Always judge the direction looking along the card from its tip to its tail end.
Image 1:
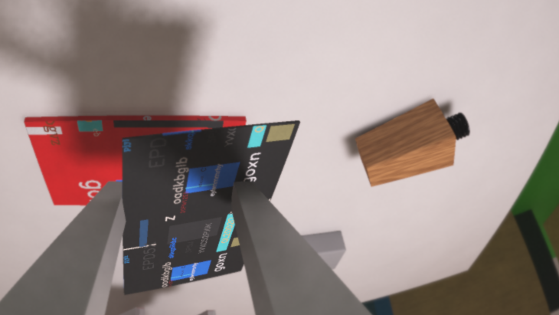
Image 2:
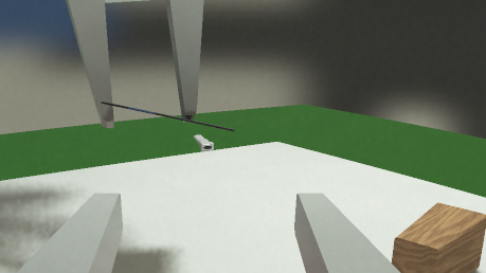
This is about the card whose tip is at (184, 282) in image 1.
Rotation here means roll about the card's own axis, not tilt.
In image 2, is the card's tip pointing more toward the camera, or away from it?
Toward

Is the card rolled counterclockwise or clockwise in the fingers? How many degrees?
Clockwise, 16°

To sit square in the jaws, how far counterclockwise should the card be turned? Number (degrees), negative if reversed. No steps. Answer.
16
